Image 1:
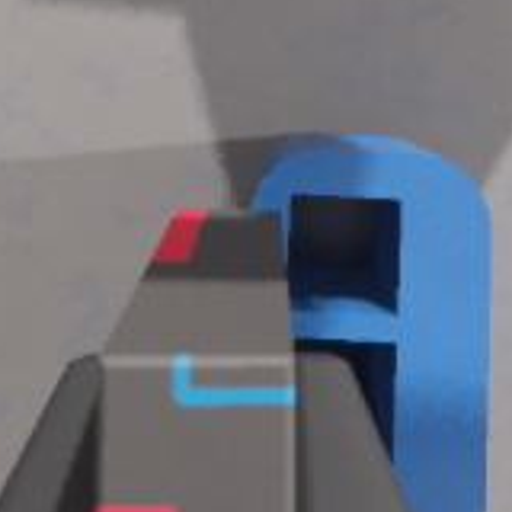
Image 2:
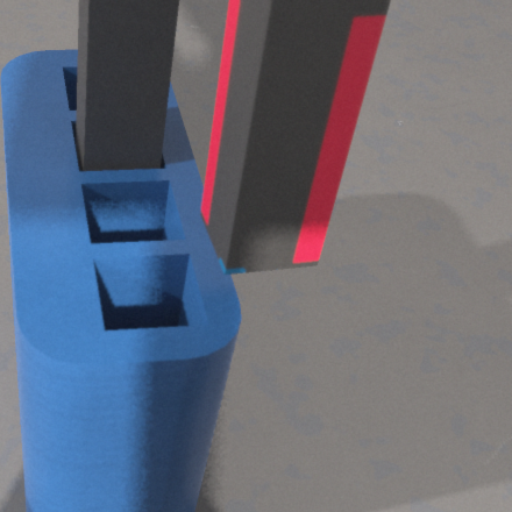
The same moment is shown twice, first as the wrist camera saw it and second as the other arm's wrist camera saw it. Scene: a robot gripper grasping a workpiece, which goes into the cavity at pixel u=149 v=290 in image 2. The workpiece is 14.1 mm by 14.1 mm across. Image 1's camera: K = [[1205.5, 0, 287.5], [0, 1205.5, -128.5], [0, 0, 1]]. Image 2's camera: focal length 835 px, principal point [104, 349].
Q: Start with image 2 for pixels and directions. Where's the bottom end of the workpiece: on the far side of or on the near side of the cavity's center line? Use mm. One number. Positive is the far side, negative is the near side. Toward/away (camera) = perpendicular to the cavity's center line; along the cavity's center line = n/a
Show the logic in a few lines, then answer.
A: Leading end at [256, 242], cavity at [149, 290]
Gap along the axis ≈ 8.3 mm
Pushed straight in, it lands at [247, 281]
Its miss has a component of 25.4 px to the far side
Scale that way ≈ 4.39 px/mm
Offset = 25.4 / 4.39 = 5.8 mm
Answer: 5.8
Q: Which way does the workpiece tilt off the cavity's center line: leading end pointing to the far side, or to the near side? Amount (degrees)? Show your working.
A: Leading end at [256, 242]
30 mm back along its center line: [294, 56]
If it were straight, that would be at [300, 60]
The difference has a component of 3.4 px to the far side
At about 4.04 px/mm, that's 3.4 / 4.04 = 0.8 mm
Its tail end leans asin(0.8 / 30) = 2° that way, so its leading end points to the near side
Answer: 2° to the near side
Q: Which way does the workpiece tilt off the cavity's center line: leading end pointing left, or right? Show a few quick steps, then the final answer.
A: Leading end at [256, 242]
30 mm back along its center line: [294, 56]
If it were straight, that would be at [300, 60]
The difference has a component of 6.4 px left
At about 8.08 px/mm, that's 6.4 / 8.08 = 0.8 mm
Its tail end leans asin(0.8 / 30) = 2° that way, so its leading end points right
Answer: right
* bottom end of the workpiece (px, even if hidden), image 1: [228, 263]
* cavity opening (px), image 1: [344, 254]
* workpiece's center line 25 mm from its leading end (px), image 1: [221, 303]
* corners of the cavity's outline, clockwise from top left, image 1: [290, 193], [402, 199], [398, 316], [284, 310]
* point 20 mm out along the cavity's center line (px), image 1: [351, 276]
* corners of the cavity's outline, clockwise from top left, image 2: [92, 258], [189, 253], [209, 324], [104, 330]
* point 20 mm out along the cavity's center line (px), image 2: [161, 187]
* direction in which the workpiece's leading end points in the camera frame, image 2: [-0.02, 0.68, 0.73]
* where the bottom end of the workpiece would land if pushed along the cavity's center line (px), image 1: [230, 254]
